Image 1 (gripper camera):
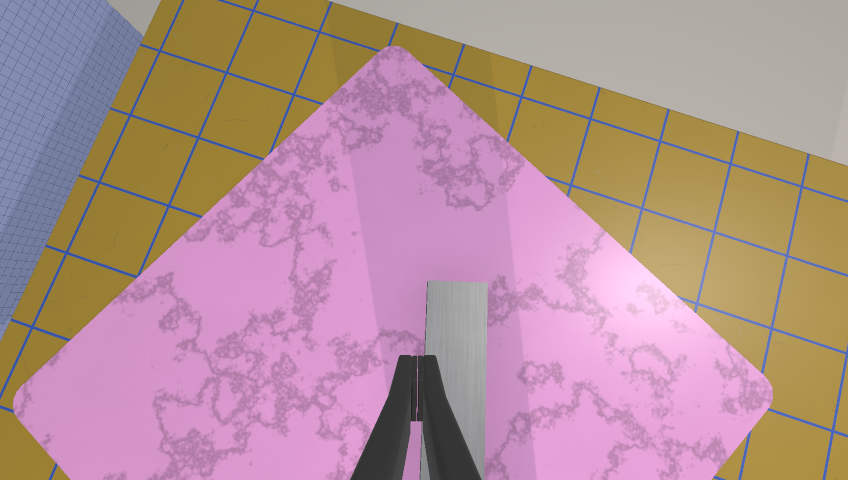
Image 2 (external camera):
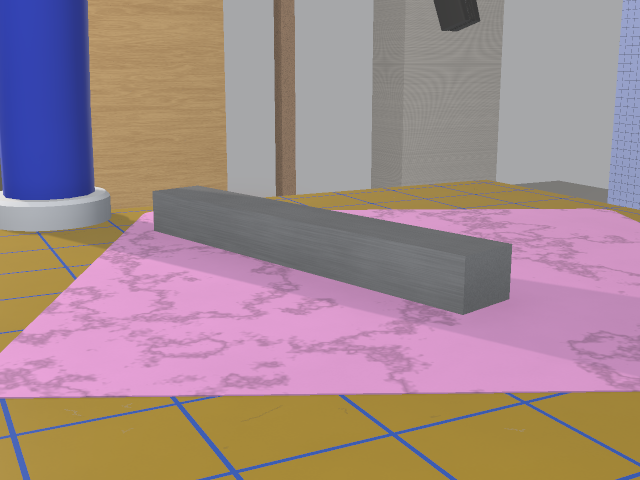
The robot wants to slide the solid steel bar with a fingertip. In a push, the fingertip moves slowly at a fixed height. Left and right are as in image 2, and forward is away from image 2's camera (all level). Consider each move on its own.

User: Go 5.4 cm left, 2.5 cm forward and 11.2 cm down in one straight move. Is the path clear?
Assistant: No.

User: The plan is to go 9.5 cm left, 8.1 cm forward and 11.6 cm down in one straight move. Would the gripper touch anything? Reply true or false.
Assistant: true

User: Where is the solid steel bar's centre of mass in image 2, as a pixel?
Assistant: (301, 236)

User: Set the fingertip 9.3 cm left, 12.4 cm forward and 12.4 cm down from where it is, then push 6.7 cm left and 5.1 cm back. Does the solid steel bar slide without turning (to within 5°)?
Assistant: No.

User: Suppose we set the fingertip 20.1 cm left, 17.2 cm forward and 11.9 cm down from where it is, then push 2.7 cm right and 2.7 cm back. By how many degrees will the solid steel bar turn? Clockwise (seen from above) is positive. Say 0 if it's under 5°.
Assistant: 0

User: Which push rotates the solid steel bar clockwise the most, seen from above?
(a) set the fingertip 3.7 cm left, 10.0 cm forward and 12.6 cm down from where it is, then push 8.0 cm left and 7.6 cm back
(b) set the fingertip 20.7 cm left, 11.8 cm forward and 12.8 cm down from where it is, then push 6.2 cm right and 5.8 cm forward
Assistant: (b)

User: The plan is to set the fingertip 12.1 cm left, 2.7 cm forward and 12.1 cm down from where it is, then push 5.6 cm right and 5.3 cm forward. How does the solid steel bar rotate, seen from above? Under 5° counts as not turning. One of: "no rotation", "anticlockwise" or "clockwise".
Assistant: clockwise

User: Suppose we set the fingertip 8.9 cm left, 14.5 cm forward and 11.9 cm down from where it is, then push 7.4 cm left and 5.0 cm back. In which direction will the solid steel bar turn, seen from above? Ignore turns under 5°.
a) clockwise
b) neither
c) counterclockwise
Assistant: c

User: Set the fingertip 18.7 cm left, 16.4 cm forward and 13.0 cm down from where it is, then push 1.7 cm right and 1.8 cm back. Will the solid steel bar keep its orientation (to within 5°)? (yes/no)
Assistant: yes
